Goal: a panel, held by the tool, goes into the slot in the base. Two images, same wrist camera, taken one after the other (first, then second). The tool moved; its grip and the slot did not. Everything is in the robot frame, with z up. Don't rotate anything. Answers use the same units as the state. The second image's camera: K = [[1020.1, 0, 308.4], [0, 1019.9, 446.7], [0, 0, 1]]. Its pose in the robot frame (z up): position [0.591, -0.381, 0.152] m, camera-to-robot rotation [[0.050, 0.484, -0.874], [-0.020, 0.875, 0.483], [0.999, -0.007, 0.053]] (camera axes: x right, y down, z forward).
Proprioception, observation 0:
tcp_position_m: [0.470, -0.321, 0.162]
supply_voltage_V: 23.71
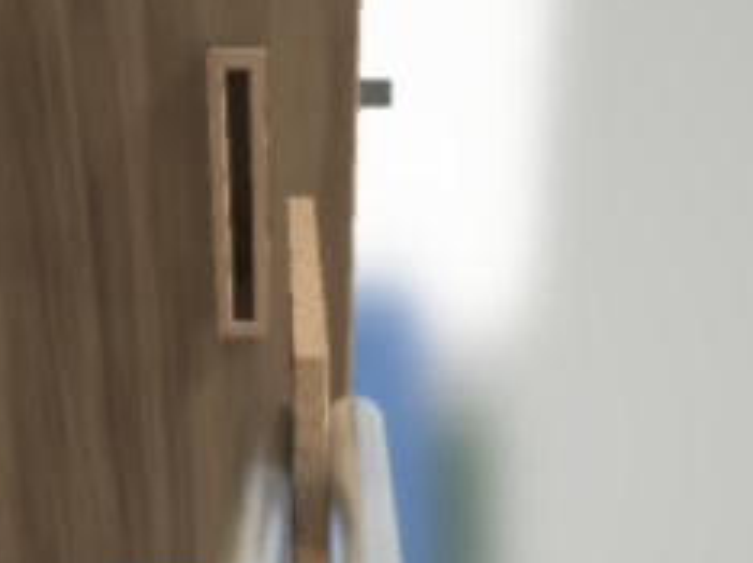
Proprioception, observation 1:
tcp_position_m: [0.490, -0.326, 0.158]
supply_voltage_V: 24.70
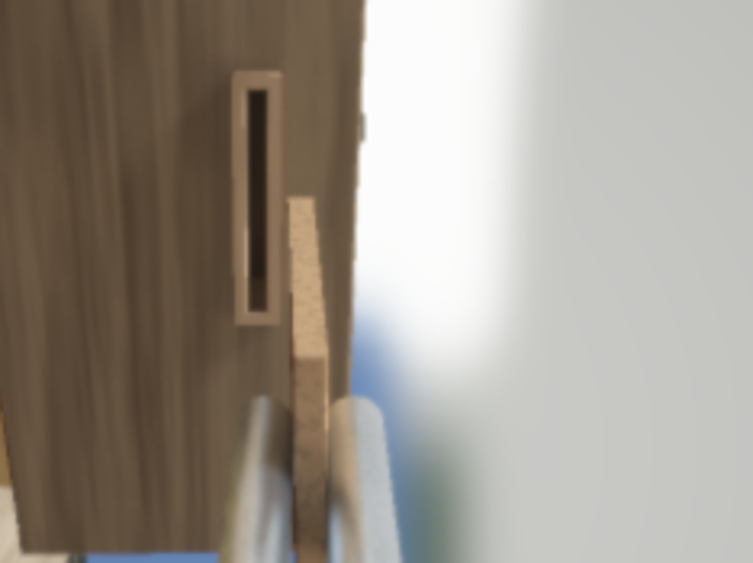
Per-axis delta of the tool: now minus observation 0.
[0.020, -0.005, -0.004]

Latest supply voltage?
24.70 V

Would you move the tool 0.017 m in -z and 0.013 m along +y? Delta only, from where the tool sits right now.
[0.000, 0.013, -0.017]
